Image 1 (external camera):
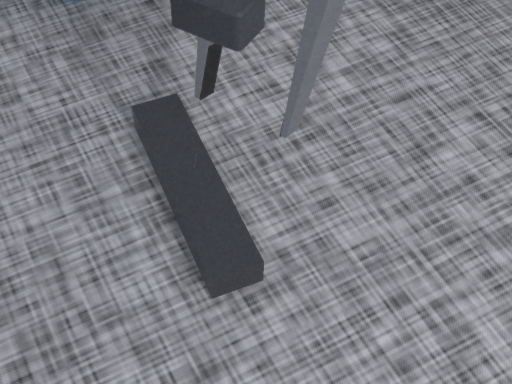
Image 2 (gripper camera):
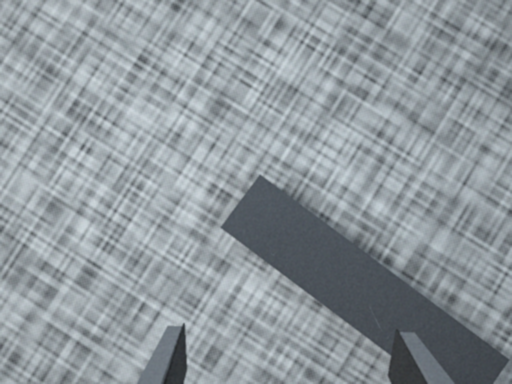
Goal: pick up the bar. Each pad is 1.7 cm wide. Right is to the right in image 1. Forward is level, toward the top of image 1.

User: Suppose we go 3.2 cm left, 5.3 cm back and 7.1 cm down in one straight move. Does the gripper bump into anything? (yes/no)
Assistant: no
